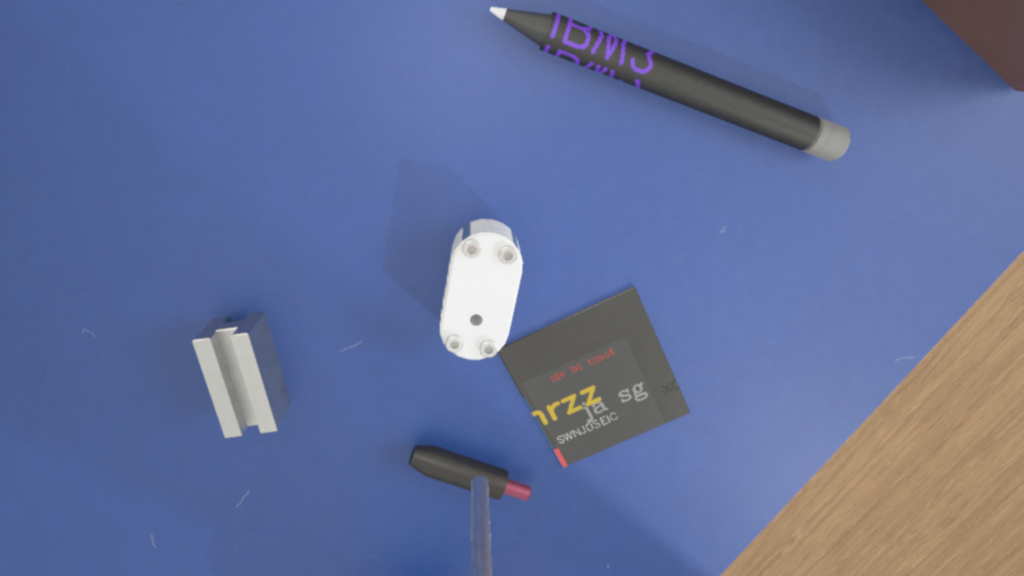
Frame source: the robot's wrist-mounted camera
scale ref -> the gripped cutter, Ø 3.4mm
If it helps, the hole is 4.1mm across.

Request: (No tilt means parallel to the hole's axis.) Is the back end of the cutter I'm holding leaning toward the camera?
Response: No.
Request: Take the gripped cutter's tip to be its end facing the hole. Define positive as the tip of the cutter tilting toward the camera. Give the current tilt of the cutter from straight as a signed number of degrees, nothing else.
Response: 4
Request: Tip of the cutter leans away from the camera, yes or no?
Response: No
